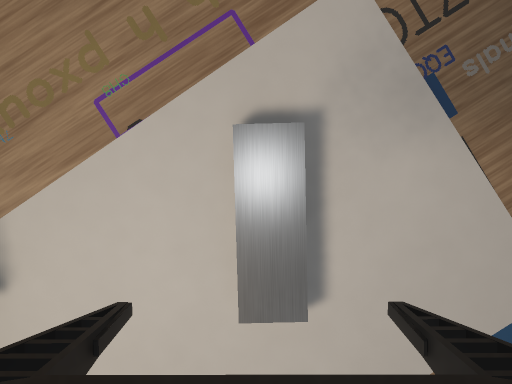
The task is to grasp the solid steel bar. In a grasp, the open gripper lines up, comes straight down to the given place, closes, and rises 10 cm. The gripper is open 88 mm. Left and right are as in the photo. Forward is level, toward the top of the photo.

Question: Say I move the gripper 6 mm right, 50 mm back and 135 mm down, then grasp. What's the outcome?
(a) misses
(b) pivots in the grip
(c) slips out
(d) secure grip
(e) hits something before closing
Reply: b

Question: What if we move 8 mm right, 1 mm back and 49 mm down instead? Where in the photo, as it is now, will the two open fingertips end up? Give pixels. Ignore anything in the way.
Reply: [180, 272] and [372, 272]

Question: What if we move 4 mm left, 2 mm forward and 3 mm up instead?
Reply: [116, 306] and [377, 306]
